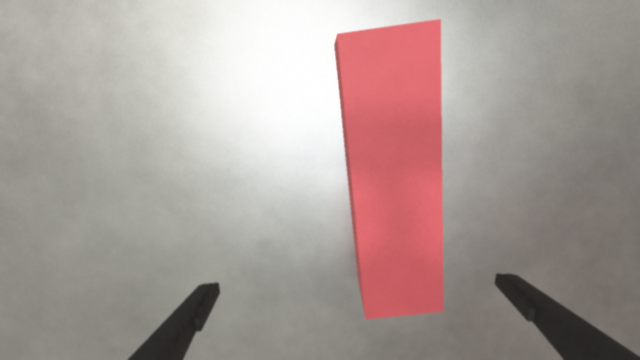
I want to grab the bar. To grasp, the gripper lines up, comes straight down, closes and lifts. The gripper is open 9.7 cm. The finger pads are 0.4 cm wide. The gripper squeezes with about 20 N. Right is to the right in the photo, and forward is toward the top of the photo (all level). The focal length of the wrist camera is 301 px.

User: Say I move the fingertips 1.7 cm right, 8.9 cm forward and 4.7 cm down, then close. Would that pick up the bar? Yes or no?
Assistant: No

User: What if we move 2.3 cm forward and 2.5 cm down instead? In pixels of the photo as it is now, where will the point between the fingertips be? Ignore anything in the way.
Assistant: (351, 198)

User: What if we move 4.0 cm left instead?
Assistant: (243, 282)

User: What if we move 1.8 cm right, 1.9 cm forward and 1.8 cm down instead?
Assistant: (397, 213)
